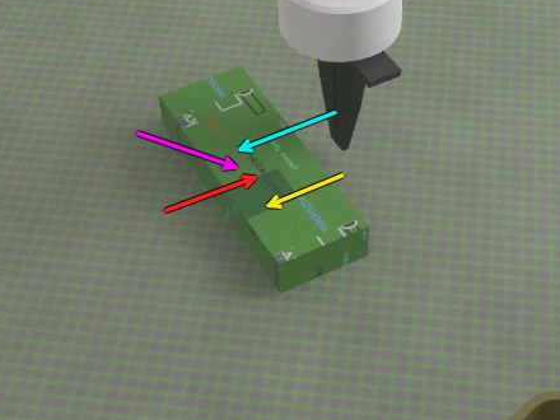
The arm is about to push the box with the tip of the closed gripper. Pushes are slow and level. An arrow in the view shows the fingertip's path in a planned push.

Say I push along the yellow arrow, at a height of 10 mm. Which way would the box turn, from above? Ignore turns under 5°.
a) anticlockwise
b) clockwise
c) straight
b
